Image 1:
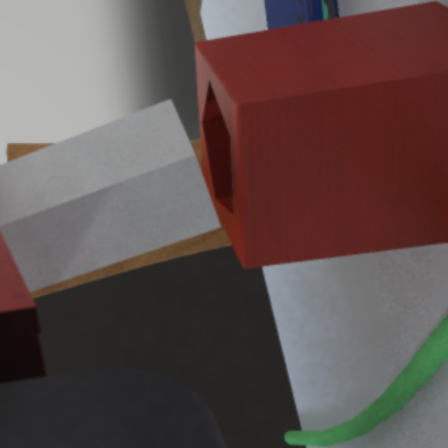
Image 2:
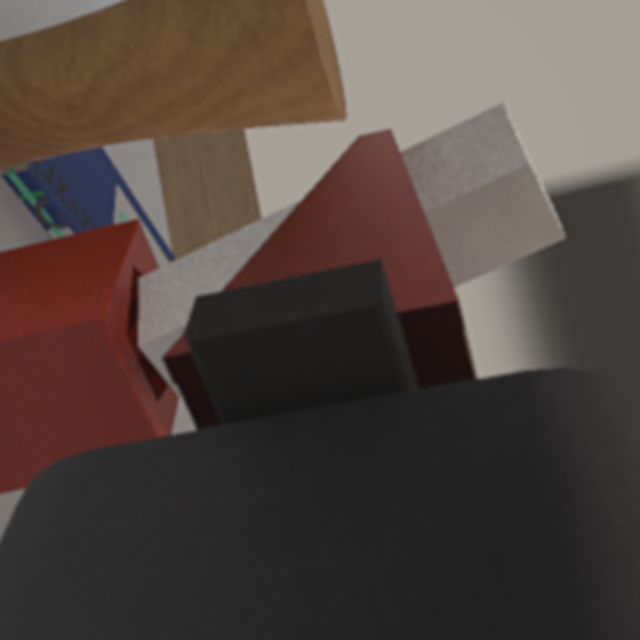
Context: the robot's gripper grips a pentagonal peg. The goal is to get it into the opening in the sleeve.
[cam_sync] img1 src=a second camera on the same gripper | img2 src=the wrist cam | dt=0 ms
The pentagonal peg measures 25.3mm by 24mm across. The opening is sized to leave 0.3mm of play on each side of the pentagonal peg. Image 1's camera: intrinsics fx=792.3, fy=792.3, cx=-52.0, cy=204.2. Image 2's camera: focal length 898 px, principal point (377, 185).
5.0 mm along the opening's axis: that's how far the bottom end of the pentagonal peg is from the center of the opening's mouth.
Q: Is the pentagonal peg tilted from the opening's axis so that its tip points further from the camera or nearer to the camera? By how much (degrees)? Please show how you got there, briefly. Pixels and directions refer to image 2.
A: If it were straight, the pentagonal peg would be seen about 71° from end-on
It's seen about 64° from end-on
Its rear end leans 71 - 64 = 7° nearer to the camera, so its tip points further from the camera
Final answer: 7° further
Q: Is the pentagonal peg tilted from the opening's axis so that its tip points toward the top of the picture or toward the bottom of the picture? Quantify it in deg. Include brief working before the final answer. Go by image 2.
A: Tip at (173, 339)
50 mm back along its center line: (411, 229)
If it were straight, that would be at (432, 280)
The difference has a component of 53.6 px toward the top of the picture
At about 5.58 px/mm, that's 53.6 / 5.58 = 9.6 mm
Its rear end leans asin(9.6 / 50) = 11° that way, so its tip points toward the bottom of the picture
Final answer: 11° down
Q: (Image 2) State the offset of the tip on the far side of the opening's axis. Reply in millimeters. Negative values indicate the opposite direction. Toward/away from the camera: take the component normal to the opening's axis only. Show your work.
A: Image 2: tip at (173, 339), opening at (152, 332)
Image 1: tip at (195, 164), opening at (217, 150)
Let g be the gap along the axis, d the offset away from image 2's camera, and s the offset downward in image 2
s ≈ 2.2 mm
In image 2 it looks 3.4 mm out along the axis: 0.94 g + 0.34 d = 3.4
In image 1 it looks 2.1 mm across the axis (down is positive): -0.87 d - 0.5 s = 2.1
Solving: g = 4.9 mm, d = -3.7 mm
Final answer: -3.7
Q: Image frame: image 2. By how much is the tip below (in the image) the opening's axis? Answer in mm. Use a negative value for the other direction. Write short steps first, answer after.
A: Tip at (173, 339), opening at (152, 332)
Gap along the axis ≈ 5.0 mm
Pushed straight in, it lands at (148, 345)
Its miss has a component of 11.8 px toward the bottom of the picture
Scale that way ≈ 5.31 px/mm
Offset = 11.8 / 5.31 = 2.2 mm
Final answer: +2.2
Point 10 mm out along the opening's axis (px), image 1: (164, 158)
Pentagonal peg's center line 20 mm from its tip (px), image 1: (94, 201)
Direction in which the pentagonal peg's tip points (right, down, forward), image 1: [0.90, -0.34, -0.25]
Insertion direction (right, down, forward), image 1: [0.98, -0.14, -0.15]
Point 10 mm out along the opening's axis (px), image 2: (202, 320)
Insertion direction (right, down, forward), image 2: [-0.97, 0.23, 0.07]
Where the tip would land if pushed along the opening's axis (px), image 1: (222, 160)
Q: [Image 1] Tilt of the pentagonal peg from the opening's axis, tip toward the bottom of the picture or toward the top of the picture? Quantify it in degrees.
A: 12° up
